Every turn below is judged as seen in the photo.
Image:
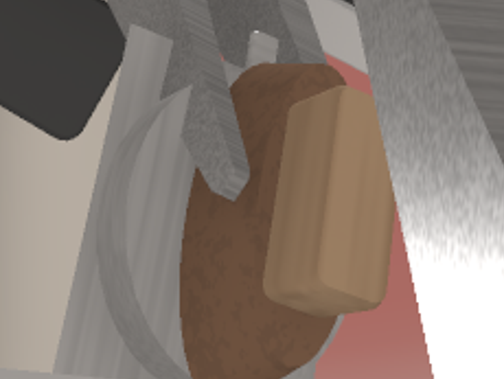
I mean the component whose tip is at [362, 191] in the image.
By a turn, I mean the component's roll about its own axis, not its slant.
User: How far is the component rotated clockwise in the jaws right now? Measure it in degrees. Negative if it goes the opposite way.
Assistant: -5.1
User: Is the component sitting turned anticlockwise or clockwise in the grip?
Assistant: anticlockwise
